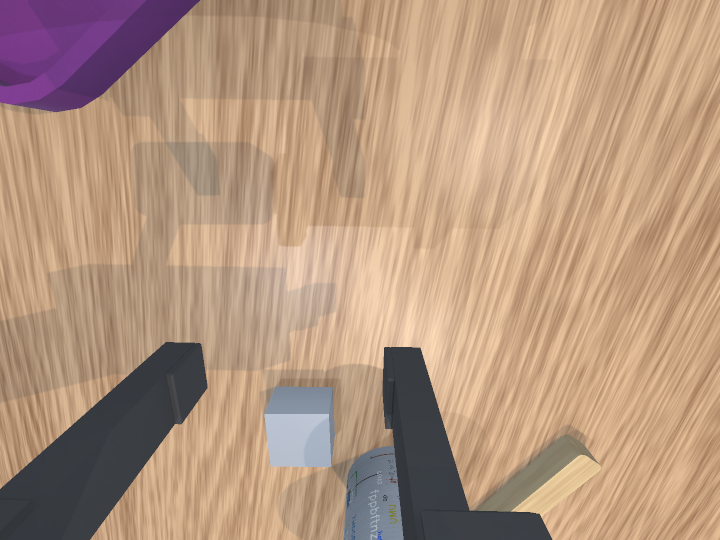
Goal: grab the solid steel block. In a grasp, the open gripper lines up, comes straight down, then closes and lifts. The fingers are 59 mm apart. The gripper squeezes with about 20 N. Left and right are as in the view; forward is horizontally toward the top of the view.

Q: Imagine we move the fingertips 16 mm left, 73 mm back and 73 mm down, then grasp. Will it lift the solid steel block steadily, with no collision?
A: Yes
